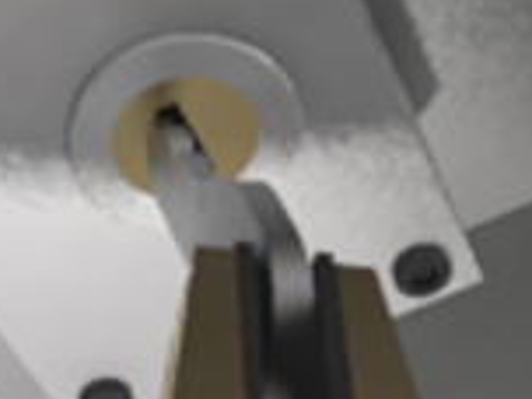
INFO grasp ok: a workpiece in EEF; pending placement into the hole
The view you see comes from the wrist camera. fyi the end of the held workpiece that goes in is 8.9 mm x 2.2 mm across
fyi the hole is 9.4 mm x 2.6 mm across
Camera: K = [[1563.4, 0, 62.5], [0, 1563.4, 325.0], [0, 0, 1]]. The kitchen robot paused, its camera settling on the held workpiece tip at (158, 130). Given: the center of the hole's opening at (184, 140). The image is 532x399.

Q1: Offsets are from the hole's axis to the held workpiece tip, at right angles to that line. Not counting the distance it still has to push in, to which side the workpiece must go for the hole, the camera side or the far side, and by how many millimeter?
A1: To the far side, 2.0 mm.

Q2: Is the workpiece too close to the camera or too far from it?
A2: Too close

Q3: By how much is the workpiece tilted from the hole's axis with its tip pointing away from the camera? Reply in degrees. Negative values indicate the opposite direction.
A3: 1.6

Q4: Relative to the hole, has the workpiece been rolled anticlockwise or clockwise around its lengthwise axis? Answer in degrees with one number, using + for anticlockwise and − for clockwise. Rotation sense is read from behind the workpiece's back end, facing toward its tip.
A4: -35.3

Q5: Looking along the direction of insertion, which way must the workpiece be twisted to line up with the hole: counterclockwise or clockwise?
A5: counterclockwise
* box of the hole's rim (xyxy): [152, 100, 215, 178]
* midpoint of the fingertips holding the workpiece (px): (267, 298)

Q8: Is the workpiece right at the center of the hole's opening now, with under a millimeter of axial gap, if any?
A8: yes
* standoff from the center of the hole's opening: 0.4 mm
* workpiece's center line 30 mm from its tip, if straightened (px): (196, 331)
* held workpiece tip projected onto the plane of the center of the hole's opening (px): (158, 128)
